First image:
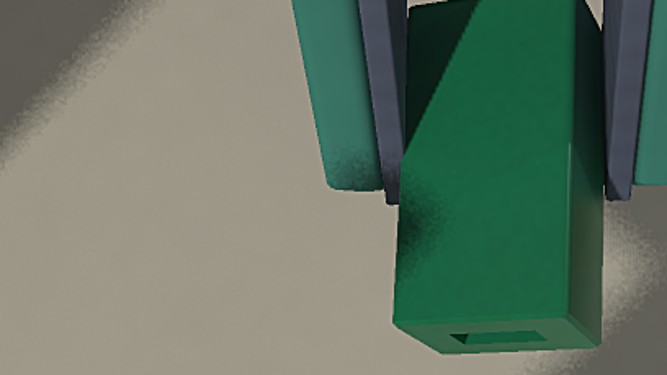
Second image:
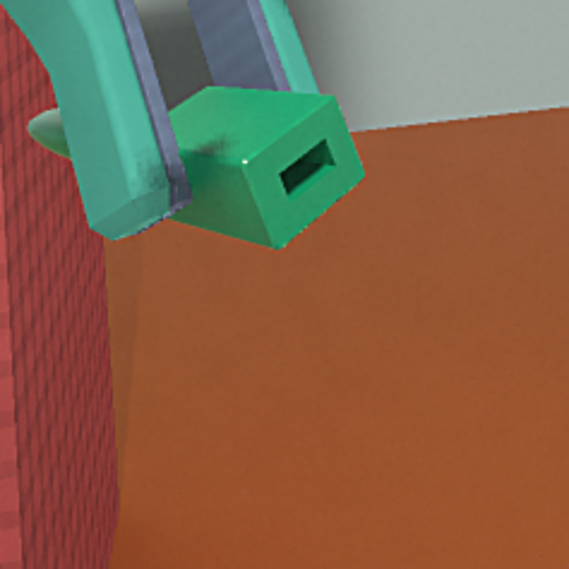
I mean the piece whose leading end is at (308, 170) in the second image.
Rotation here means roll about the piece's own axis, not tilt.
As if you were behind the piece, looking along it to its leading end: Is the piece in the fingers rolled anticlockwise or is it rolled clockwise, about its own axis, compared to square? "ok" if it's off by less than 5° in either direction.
Clockwise
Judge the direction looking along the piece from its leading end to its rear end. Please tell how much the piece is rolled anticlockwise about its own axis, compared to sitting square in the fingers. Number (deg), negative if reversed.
+18
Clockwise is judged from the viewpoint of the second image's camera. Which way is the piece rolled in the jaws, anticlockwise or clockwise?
Anticlockwise
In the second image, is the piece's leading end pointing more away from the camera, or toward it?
Toward
